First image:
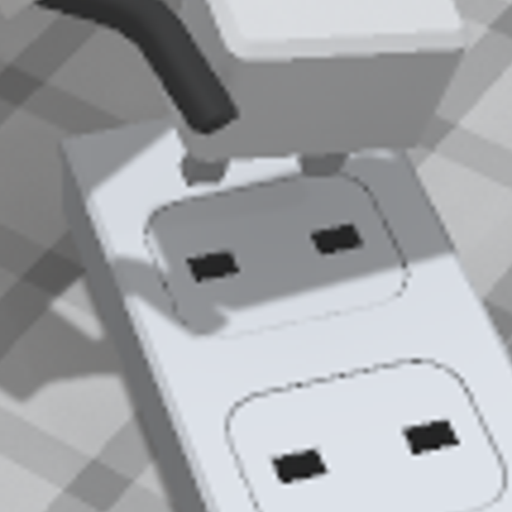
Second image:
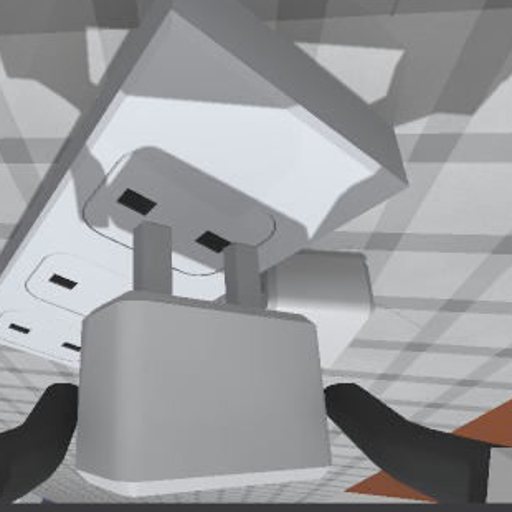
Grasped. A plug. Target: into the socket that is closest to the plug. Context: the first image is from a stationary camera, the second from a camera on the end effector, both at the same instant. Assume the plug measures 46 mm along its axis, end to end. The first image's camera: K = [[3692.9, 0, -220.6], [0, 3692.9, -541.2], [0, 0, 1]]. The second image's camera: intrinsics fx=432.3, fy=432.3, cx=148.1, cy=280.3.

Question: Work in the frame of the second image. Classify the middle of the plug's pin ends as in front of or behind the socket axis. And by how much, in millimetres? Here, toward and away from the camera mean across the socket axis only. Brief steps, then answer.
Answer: The second image: leading end at (198, 236), socket at (176, 223)
The first image: leading end at (258, 173), socket at (275, 252)
Let g be the gap along the axis, d the offset away from the second image's camera, and s the offset to the right in the second image
s ≈ 5.1 mm
In the second image it looks 2.2 mm out along the axis: 0.76 g + 0.64 d - 0.02 s = 2.2
In the first image it looks 13.2 mm out along the axis: 0.69 g - 0.46 d + 0.56 s = 13.2
Solving: g = 9.7 mm, d = -7.9 mm
Answer: in front, 7.9 mm
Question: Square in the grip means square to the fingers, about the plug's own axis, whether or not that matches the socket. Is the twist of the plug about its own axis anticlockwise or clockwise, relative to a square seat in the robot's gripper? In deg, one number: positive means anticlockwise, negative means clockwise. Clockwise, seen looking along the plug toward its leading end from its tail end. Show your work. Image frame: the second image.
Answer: Across its leading end, its midline runs from (138, 222) to (251, 248)
Square in the fingers, that would run from (130, 236) to (267, 236)
So it's rolled about 29° clockwise
Answer: -29
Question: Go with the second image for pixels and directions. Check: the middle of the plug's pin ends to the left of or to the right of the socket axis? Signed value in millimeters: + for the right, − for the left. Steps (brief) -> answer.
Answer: Leading end at (198, 236), socket at (176, 223)
Gap along the axis ≈ 9.7 mm
Pushed straight in, it lands at (201, 202)
Its miss has a component of 22.6 px to the right
Scale that way ≈ 4.41 px/mm
Offset = 22.6 / 4.41 = 5.1 mm
Answer: 5.1
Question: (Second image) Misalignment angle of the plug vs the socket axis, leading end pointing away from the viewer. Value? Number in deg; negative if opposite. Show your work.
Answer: If it were straight, the plug would be seen about 51° from end-on
It's seen about 67° from end-on
Its tail end leans 67 - 51 = 16° away from the viewer, so its leading end points toward the viewer
Answer: -16
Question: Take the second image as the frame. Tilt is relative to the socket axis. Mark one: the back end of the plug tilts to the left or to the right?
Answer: right
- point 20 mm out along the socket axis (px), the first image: (275, 167)
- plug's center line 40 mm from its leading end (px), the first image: (327, 19)
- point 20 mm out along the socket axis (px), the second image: (167, 296)
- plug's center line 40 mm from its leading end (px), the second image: (206, 442)
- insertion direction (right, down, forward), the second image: [0.13, -0.84, 0.53]
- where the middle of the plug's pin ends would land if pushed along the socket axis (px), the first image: (258, 213)
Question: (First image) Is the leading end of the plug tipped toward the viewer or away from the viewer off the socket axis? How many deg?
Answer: away, 5 degrees
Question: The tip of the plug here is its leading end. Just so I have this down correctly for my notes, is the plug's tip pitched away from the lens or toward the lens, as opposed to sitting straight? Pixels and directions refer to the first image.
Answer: Away
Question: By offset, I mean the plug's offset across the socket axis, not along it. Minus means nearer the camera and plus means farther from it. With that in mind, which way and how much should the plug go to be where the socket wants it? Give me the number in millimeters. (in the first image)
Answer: -9.0 mm
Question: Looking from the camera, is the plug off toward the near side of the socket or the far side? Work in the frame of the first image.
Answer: Far side
